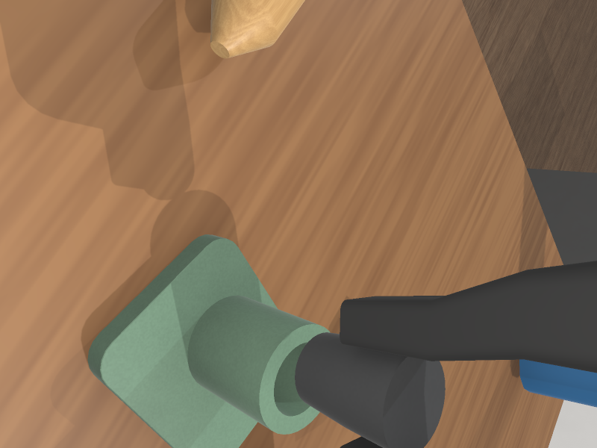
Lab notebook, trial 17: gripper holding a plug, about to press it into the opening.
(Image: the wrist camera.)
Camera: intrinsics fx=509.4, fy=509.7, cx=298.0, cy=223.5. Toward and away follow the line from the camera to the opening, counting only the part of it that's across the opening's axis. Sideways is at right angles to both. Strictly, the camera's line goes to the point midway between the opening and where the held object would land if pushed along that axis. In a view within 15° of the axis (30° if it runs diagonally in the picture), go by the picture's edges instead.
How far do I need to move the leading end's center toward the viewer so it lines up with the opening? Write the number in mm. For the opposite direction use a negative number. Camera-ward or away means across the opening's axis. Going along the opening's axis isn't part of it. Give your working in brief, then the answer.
Leading end at [322, 368], opening at [301, 378]
Gap along the axis ≈ 13.0 mm
Pushed straight in, it lands at [284, 351]
Its miss has a component of 27.4 px toward the viewer
Scale that way ≈ 2.47 px/mm
Offset = 27.4 / 2.47 = 11.1 mm
Answer: -11.1
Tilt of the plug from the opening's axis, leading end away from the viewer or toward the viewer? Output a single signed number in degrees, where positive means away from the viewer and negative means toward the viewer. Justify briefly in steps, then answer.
Leading end at [322, 368]
20 mm back along its center line: [390, 393]
If it were straight, that would be at [393, 401]
The difference has a component of 4.9 px toward the viewer
At about 2.43 px/mm, that's 4.9 / 2.43 = 2.0 mm
Its rear end leans asin(2.0 / 20) = 6° that way, so its leading end points away from the viewer
Answer: 6
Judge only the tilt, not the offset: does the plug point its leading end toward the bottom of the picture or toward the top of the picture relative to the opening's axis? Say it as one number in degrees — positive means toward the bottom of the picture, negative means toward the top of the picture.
3
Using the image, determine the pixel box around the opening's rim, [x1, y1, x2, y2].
[273, 341, 326, 416]
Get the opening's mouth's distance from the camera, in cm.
14.1 cm
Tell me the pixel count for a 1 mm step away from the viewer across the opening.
2.3
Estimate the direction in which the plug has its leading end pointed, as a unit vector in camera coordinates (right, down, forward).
[-0.67, -0.04, 0.74]
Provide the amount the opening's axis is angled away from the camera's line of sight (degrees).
52°
